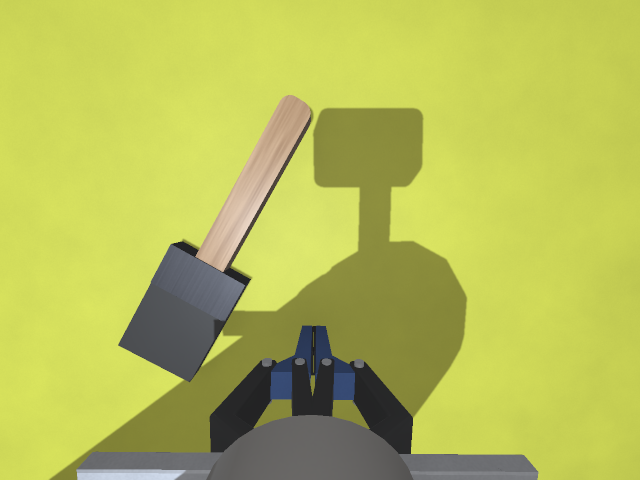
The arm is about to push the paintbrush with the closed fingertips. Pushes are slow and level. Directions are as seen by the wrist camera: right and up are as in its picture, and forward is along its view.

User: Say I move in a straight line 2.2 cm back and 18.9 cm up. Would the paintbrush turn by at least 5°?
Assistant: No.
